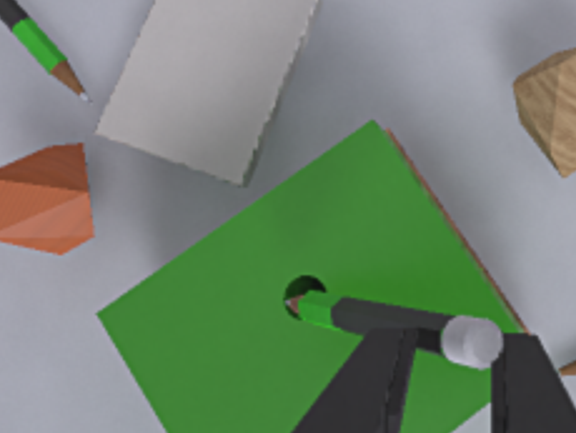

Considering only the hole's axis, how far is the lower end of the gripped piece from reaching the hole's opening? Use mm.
Hard to tell from nearly end-on: probably 0 to 24 mm. A look from the side would help.
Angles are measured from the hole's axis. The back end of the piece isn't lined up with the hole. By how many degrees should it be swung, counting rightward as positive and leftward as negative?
-30°
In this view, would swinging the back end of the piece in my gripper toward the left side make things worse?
No
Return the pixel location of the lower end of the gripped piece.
(287, 301)
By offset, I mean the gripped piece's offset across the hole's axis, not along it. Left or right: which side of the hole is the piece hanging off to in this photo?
left
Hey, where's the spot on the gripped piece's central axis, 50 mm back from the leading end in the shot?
(375, 320)
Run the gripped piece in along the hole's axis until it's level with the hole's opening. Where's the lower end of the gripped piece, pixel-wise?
(296, 296)
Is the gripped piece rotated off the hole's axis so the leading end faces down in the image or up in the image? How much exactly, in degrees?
down, 1°
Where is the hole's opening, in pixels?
(305, 297)
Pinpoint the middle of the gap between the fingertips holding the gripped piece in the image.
(453, 339)
